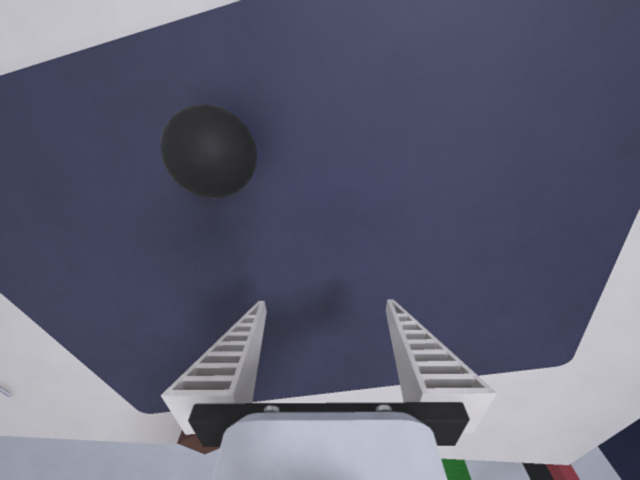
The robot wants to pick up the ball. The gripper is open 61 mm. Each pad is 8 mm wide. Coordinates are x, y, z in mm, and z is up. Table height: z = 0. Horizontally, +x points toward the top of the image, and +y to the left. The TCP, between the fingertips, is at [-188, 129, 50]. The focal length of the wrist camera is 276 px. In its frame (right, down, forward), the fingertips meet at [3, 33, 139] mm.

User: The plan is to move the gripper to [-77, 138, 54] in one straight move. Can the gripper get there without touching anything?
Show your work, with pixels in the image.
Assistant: Path of the gripper's tip: [325, 305] to [298, 31]
Height above the table: 50 mm to 54 mm
Nothing is in the way.
Answer: Yes.
